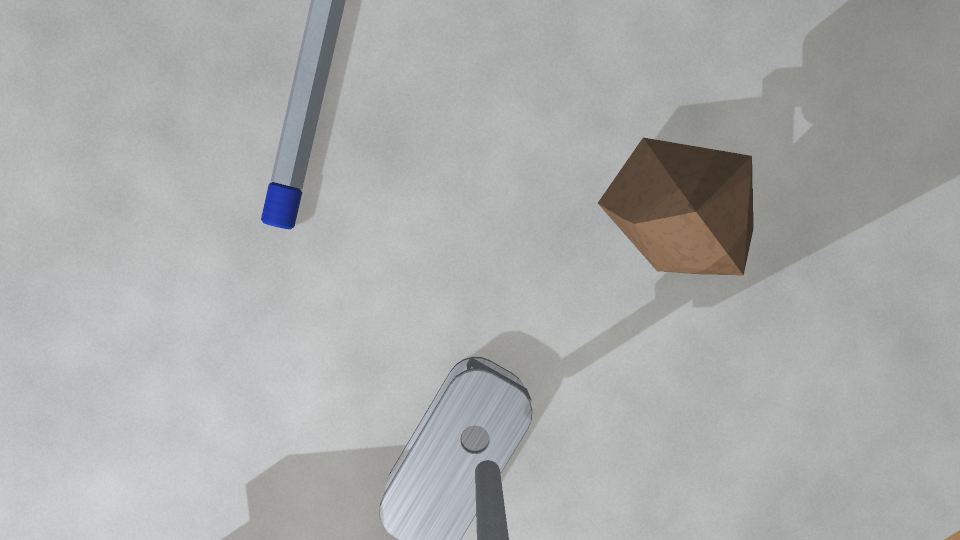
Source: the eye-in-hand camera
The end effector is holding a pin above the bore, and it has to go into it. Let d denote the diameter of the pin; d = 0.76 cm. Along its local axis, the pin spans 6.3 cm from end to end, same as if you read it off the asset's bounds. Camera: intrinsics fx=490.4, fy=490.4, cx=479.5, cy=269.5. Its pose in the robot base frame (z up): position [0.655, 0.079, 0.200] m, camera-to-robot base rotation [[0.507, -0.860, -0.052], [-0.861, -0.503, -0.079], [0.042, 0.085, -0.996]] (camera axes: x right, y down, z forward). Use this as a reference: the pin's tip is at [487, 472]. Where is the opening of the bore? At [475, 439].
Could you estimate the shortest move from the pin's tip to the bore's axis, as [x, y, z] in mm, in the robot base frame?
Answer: [-0.5, 3.2, 0.0]

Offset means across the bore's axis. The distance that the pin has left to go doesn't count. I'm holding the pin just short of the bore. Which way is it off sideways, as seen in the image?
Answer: Right.

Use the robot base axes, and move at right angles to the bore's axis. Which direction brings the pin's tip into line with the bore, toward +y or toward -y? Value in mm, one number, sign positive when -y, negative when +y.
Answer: -3

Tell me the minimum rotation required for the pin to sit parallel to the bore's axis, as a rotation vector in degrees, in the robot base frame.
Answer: [0, 2, 0]

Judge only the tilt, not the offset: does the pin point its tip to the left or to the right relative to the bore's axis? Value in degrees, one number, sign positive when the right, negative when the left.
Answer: 1

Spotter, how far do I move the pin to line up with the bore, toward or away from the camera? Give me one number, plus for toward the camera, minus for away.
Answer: +1 mm

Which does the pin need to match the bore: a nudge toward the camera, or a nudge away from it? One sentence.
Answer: It needs a nudge toward the camera.
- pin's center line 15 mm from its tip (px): [489, 501]
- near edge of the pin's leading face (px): [486, 460]
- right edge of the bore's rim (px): [489, 438]
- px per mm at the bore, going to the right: 3.0
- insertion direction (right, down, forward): [-0.04, -0.08, 1.00]
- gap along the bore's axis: 20 mm
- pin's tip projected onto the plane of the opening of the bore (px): [484, 443]
